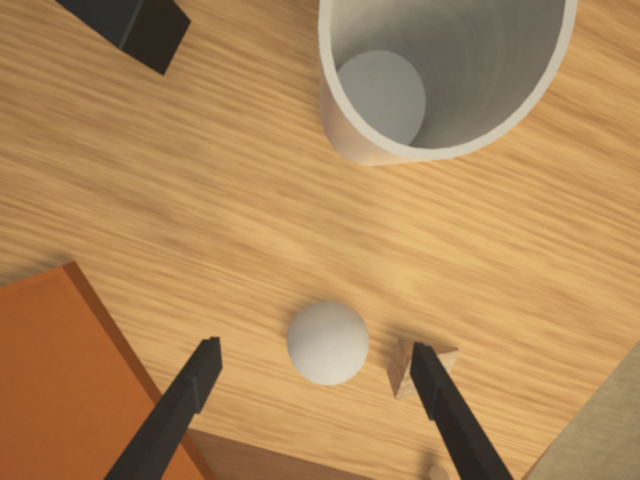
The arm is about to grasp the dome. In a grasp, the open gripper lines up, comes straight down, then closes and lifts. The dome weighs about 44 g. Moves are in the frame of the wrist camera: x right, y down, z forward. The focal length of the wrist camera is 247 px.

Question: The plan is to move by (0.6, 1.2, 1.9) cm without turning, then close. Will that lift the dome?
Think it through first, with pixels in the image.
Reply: Open fingertips: (243, 357) and (410, 362)
Their height above the table: 3.8 cm
Way in: clear.
Between the pads: nothing. They close 0.5 cm short of it.
Answer: No.

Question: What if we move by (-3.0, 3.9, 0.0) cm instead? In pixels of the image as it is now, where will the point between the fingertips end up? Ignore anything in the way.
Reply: (263, 423)

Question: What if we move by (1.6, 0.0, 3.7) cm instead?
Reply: (339, 331)

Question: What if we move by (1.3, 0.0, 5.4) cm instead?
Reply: (334, 323)

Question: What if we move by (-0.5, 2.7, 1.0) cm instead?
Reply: (307, 392)

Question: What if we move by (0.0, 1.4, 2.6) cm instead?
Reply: (316, 358)

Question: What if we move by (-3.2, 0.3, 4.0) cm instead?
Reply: (274, 334)
